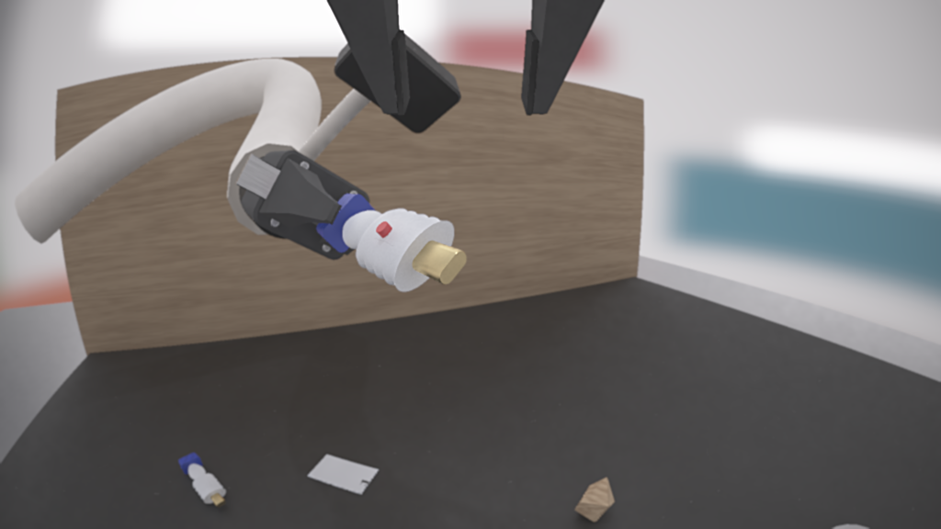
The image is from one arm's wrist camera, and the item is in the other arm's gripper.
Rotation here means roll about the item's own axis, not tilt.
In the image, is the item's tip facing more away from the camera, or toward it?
Toward

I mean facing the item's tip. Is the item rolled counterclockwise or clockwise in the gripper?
Clockwise

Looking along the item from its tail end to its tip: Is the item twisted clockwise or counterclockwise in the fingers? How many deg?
16° counterclockwise

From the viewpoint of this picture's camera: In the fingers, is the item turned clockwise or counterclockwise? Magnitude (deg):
16° clockwise

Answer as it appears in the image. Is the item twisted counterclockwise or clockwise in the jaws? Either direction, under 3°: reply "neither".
Clockwise
